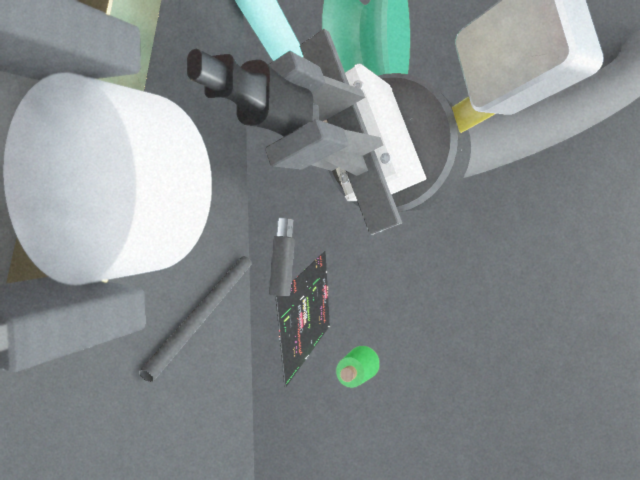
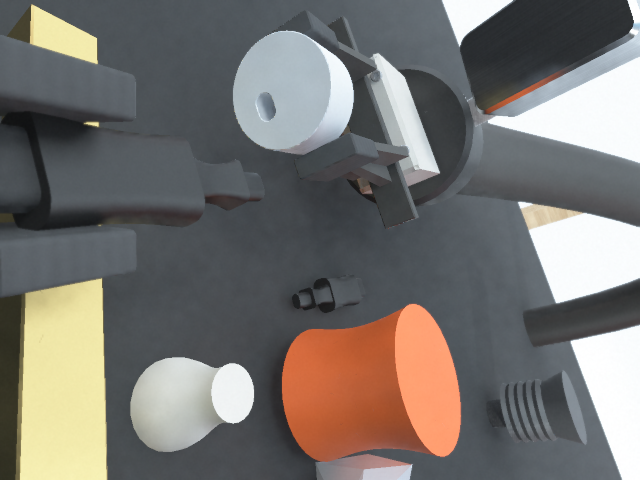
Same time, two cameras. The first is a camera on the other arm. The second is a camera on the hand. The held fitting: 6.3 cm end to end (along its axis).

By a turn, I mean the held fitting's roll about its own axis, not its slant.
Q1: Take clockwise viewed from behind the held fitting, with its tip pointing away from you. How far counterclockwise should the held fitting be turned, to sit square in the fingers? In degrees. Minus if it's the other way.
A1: -24
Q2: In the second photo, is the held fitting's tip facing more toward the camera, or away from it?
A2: Away
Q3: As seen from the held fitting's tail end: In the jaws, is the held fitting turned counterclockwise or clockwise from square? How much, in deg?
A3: Counterclockwise, 24°
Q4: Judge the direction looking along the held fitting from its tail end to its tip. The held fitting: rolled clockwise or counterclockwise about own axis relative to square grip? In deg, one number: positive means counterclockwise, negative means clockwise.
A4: 24
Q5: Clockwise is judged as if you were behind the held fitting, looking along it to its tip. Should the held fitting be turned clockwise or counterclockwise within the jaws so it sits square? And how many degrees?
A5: Clockwise, 24°
